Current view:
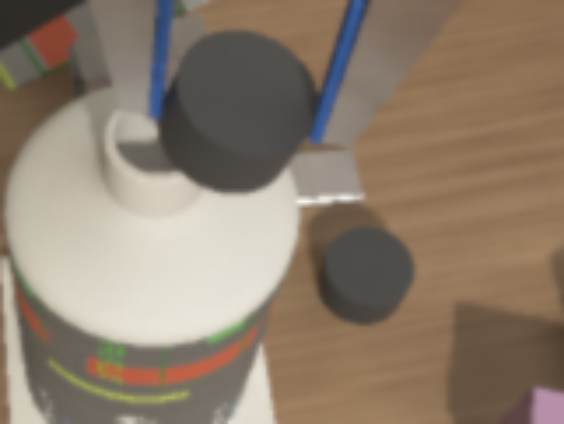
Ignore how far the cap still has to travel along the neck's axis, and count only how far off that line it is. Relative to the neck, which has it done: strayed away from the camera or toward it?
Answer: toward
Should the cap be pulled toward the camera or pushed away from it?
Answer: pushed
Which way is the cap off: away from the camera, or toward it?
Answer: toward
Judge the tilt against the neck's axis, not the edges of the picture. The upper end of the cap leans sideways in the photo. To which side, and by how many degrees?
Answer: Right, 12°
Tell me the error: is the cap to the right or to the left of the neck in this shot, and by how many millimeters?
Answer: To the right, 11.6 millimeters
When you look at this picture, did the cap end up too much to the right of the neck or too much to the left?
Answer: right
